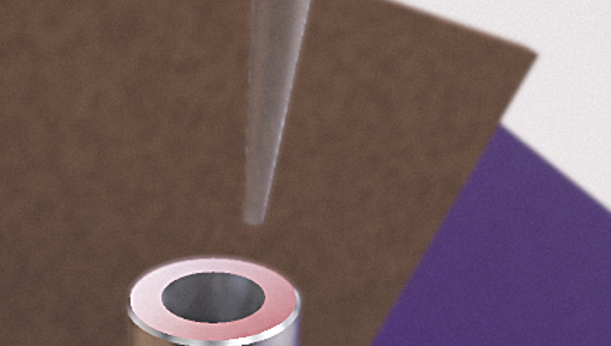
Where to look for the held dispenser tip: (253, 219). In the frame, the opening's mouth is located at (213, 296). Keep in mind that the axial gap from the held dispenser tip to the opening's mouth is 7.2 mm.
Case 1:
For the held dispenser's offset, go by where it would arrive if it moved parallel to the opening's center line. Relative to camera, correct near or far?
Near
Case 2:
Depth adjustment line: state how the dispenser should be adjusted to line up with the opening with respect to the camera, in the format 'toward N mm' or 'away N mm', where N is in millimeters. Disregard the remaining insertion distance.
toward 0.8 mm
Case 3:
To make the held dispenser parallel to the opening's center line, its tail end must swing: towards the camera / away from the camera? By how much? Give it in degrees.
Away, 9°
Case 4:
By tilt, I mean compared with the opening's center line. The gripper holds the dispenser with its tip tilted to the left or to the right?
The tip is tilted to the left.
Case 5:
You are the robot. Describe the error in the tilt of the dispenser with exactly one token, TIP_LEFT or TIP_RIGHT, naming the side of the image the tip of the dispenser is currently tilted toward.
TIP_LEFT
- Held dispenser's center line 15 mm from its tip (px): (274, 52)
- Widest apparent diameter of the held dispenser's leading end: 20 px
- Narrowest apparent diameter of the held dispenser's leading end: 11 px
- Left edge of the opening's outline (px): (161, 295)
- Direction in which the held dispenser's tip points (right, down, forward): [-0.07, 0.76, 0.65]
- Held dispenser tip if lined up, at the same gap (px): (213, 223)
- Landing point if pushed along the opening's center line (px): (251, 292)
